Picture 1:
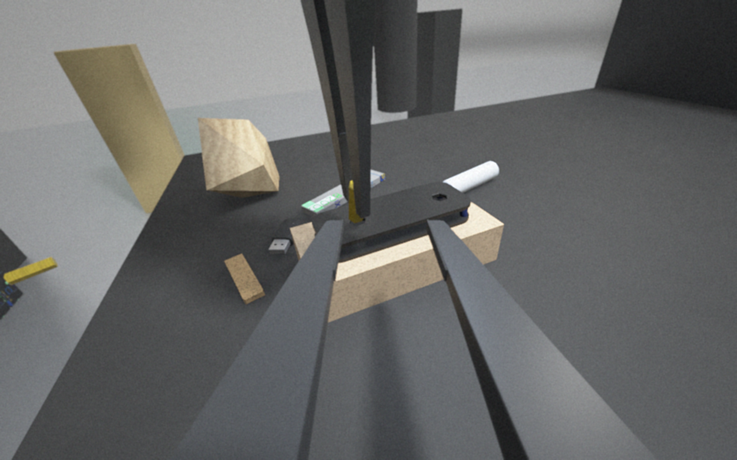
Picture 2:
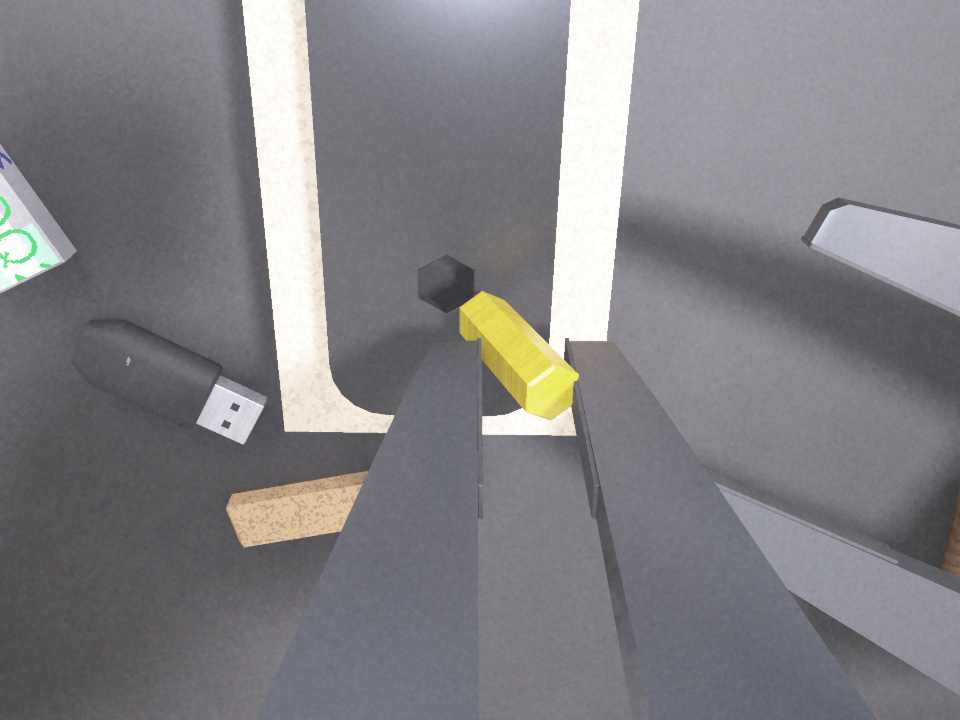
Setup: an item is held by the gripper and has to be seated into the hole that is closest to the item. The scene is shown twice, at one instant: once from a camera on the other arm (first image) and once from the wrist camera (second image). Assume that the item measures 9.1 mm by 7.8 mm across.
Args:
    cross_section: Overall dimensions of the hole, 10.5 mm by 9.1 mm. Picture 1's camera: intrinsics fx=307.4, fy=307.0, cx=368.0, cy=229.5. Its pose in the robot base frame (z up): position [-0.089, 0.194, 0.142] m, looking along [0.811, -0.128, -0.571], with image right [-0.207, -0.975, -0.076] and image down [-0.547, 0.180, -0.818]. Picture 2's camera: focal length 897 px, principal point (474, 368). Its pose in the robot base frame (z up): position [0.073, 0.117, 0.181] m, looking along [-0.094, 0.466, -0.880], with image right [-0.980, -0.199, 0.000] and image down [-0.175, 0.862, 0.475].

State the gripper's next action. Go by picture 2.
Tilt the item's rear end 21° left, pivoting on its tip. Shift the item 5.8 mm left and 2.4 mm toward the camera. Then guide it straight in.
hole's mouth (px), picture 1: (357, 220)
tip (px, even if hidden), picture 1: (355, 217)
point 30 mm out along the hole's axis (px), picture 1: (352, 174)
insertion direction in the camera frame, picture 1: [0.08, 0.82, 0.57]
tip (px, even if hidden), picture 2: (481, 315)
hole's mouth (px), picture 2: (446, 285)
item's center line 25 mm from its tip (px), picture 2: (546, 387)
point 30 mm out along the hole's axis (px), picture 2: (440, 371)
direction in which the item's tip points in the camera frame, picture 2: [-0.37, -0.45, 0.81]
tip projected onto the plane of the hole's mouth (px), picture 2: (480, 299)
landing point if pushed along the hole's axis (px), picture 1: (356, 226)
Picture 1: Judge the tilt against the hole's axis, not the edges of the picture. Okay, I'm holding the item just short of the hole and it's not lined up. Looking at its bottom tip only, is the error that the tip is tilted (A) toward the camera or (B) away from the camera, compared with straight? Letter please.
B
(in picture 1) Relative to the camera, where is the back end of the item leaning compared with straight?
Toward the camera
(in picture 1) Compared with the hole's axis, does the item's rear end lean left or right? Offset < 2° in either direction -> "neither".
right
